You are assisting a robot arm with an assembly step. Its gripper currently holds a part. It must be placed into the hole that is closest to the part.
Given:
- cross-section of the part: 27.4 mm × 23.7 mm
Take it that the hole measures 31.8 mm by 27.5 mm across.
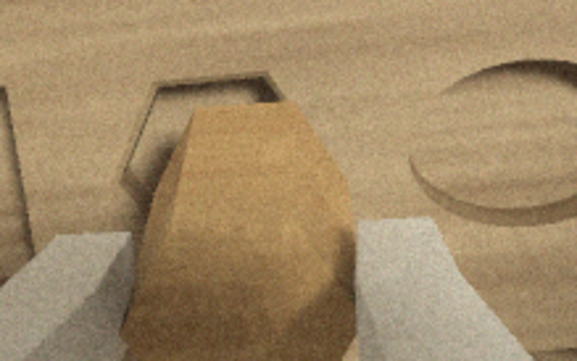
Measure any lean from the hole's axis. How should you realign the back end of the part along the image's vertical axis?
Tilt it up
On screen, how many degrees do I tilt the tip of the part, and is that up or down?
4°, down
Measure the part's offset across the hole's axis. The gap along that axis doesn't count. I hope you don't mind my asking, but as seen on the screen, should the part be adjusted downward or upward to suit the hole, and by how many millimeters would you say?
Downward, 1.8 mm
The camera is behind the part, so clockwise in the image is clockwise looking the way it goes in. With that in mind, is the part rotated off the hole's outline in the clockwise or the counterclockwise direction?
It's rotated off in the clockwise direction.
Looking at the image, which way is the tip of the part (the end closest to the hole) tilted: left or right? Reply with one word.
left
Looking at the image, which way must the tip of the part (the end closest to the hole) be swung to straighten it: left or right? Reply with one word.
right
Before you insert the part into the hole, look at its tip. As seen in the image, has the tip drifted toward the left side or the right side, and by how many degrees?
The left side, 2 degrees
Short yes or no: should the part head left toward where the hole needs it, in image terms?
Yes
